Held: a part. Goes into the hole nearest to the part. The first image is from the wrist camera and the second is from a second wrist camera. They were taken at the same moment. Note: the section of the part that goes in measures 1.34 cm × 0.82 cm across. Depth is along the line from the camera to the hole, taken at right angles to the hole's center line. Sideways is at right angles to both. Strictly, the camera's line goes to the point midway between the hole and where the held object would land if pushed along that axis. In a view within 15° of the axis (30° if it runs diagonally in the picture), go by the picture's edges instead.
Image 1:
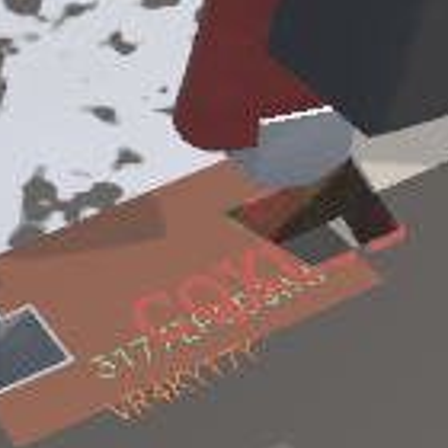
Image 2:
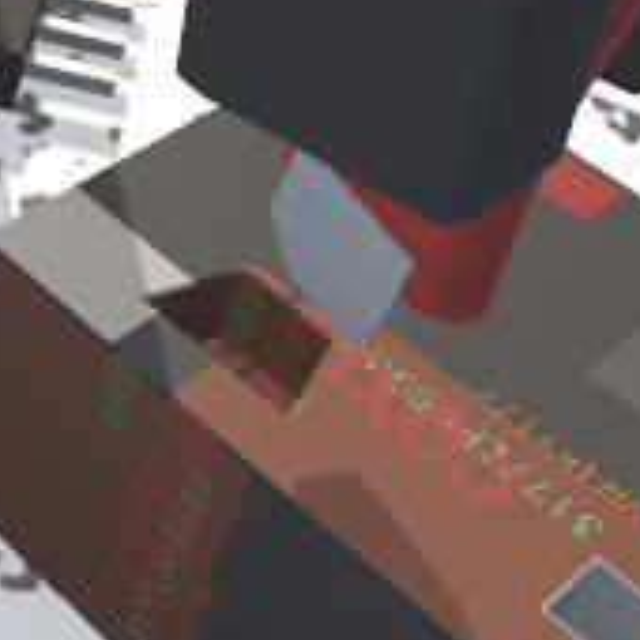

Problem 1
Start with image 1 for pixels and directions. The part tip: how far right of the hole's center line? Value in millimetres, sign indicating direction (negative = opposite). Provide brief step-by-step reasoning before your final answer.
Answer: Bottom at (278, 169), hole at (321, 214)
Gap along the axis ≈ 8.8 mm
Pushed straight in, it lands at (270, 235)
Its miss has a component of 47.5 px left
Scale that way ≈ 10.94 px/mm
Offset = 47.5 / 10.94 = 4.3 mm
Final answer: -4.3
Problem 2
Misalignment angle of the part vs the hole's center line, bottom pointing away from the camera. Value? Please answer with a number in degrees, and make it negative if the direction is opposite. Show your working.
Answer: If it were straight, the part would be seen about 47° from end-on
It's seen about 43° from end-on
Its top leans 47 - 43 = 4° closer to the camera, so its bottom points farther from the camera
Final answer: 4
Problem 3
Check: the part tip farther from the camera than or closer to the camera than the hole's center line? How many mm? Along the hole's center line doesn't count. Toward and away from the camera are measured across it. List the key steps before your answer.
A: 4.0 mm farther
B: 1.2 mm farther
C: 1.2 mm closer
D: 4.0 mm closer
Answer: Image 1: bottom at (278, 169), hole at (321, 214)
Image 2: bottom at (339, 299), hole at (251, 329)
Let g be the gap along the axis, d the offset away from image 1's camera, and s the offset to the right in image 1
s ≈ -4.3 mm
In image 1 it looks 3.5 mm out along the axis: 0.72 g + 0.7 d + 0.01 s = 3.5
In image 2 it looks 4.6 mm out along the axis: 0.72 g - 0.25 d + 0.64 s = 4.6
Solving: g = 8.8 mm, d = -4.0 mm
Final answer: D
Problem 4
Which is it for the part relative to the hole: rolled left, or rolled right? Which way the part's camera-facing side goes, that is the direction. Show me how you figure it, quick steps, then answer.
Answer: Across its bottom, its midline runs from (238, 177) to (318, 161)
Matched to the hole, that would run from (244, 185) to (312, 153)
So it's rolled about 16° left
Final answer: Left
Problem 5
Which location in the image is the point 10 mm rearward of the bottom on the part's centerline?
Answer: (290, 93)
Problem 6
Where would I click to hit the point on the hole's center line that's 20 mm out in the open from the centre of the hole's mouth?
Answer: (346, 54)
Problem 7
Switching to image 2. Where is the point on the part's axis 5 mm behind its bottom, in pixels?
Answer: (364, 254)
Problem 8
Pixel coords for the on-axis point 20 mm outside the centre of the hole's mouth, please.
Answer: (322, 148)
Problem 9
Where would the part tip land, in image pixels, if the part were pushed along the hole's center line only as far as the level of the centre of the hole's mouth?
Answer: (306, 374)
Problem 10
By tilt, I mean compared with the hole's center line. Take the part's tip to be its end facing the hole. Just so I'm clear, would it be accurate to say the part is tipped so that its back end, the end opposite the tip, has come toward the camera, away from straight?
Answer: No
